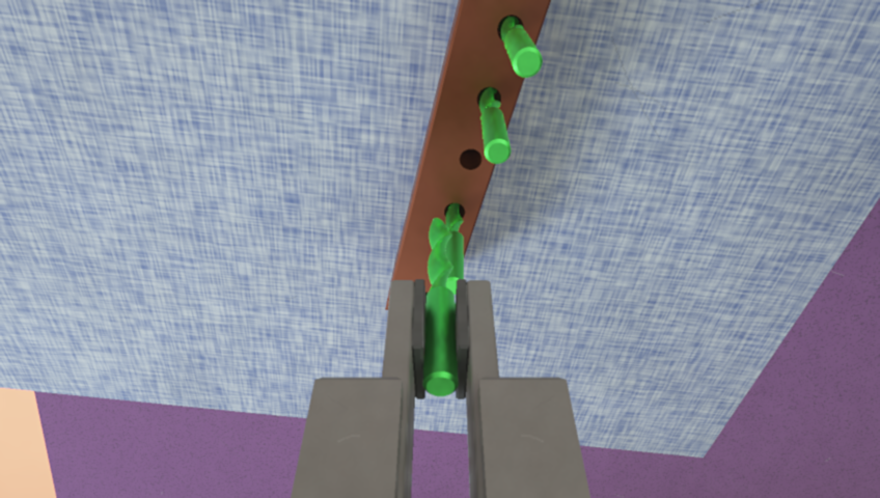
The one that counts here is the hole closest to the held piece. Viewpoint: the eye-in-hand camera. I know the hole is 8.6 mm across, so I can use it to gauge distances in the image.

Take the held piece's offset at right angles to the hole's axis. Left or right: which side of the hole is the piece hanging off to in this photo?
left
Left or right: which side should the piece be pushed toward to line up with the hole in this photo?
right
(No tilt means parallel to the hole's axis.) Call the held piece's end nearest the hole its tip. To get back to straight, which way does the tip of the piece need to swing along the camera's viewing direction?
Toward the camera
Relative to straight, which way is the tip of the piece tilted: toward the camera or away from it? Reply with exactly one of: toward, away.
away
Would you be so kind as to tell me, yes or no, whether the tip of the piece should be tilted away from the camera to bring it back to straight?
No
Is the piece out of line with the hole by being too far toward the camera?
No
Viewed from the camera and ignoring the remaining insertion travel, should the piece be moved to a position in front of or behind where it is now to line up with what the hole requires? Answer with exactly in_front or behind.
in_front
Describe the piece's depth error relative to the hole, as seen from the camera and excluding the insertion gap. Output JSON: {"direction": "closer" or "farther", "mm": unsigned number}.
{"direction": "farther", "mm": 5.7}
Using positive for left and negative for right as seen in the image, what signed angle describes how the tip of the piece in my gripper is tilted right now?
2.1°
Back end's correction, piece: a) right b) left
b
